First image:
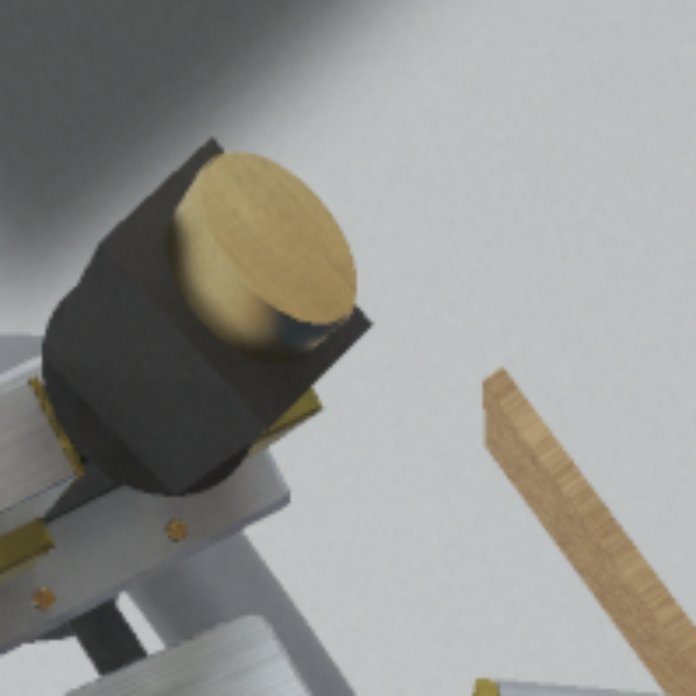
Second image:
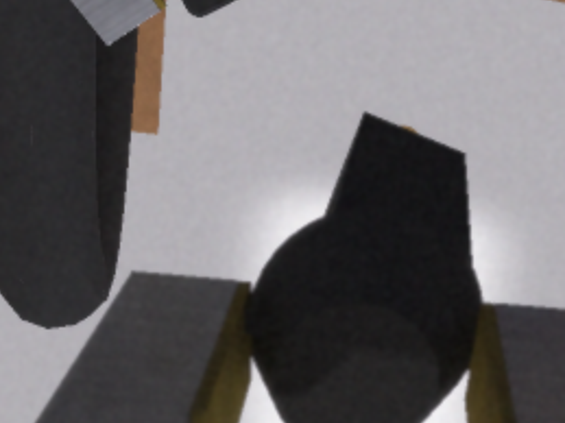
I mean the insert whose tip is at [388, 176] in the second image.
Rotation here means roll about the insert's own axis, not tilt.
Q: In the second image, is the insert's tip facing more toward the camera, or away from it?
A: Away
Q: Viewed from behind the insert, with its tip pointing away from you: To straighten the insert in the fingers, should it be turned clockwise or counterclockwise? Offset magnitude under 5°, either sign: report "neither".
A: Counterclockwise
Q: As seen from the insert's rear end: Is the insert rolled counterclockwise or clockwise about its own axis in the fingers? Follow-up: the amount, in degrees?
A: 17.0° clockwise
